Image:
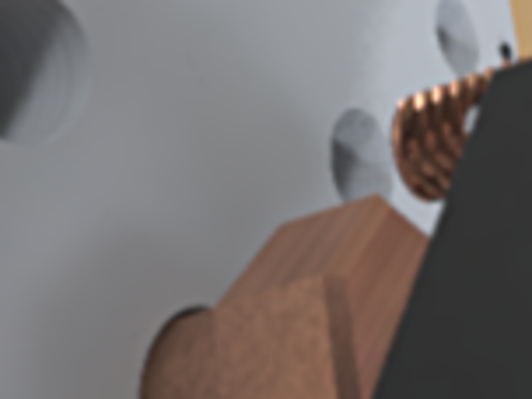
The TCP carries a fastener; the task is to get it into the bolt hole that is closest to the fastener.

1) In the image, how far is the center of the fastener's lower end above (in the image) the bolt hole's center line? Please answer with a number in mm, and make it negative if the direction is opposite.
-0.6
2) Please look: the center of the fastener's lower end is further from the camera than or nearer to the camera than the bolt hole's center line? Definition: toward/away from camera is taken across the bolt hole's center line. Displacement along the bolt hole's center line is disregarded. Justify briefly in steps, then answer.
Leading end at [419, 149], bolt hole at [363, 163]
Gap along the axis ≈ 16.0 mm
Pushed straight in, it lands at [318, 182]
Its miss has a component of 47.5 px nearer to the camera
Scale that way ≈ 3.87 px/mm
Offset = 47.5 / 3.87 = 12.3 mm
Final answer: nearer
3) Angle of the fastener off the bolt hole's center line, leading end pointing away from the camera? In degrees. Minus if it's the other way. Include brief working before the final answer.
Leading end at [419, 149]
10 mm back along its center line: [482, 127]
If it were straight, that would be at [483, 128]
The difference has a component of 0.6 px nearer to the camera
At about 3.12 px/mm, that's 0.6 / 3.12 = 0.2 mm
Its back end leans asin(0.2 / 10) = 1° that way, so its leading end points further from the camera
Final answer: 1
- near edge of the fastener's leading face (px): [393, 158]
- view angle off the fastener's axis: 61 degrees
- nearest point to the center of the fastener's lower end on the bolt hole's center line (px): [456, 133]
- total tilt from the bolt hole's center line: 1 degree
